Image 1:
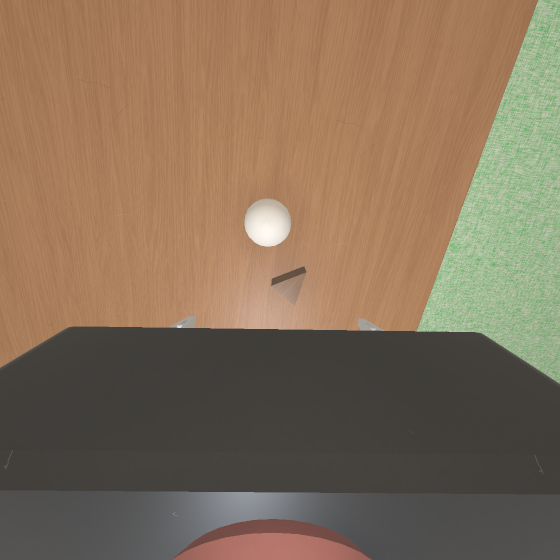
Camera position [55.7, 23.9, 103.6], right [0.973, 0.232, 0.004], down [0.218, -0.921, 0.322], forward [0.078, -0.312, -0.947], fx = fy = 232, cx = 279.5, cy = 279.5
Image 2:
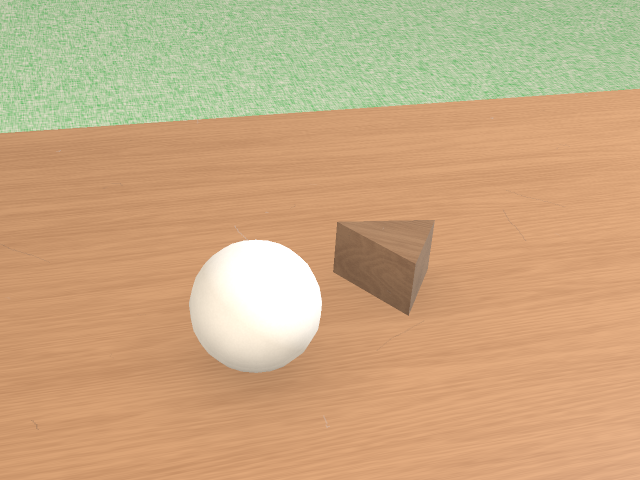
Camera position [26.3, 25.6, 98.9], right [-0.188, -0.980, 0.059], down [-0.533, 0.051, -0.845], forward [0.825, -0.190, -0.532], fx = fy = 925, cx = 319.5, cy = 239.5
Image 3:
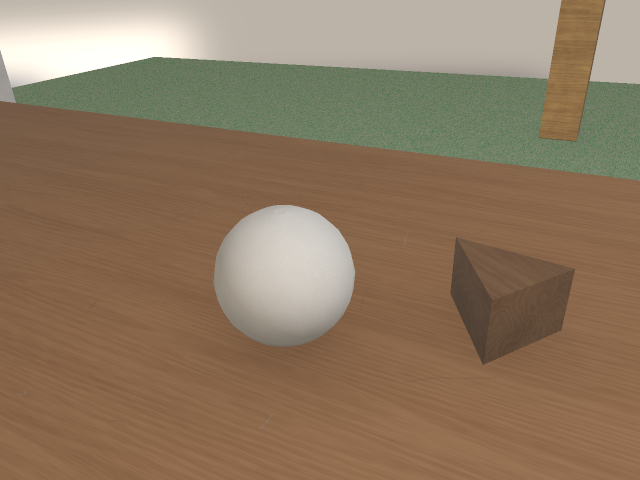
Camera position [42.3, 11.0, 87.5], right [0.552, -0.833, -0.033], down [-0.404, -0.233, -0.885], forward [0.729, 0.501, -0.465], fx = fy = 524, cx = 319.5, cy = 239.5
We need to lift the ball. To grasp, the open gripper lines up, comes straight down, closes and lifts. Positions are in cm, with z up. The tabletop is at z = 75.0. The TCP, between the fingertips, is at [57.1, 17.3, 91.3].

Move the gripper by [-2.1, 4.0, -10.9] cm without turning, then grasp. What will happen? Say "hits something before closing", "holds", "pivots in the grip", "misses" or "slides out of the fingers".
misses
